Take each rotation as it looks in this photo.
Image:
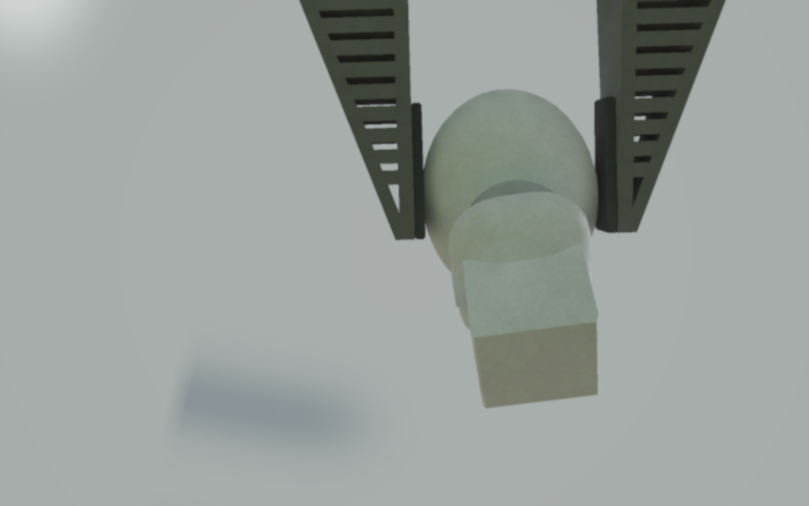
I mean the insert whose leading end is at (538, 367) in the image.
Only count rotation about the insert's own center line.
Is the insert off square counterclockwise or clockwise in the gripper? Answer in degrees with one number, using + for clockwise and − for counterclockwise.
-8
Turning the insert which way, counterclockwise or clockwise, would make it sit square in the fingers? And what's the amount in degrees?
clockwise, 8°
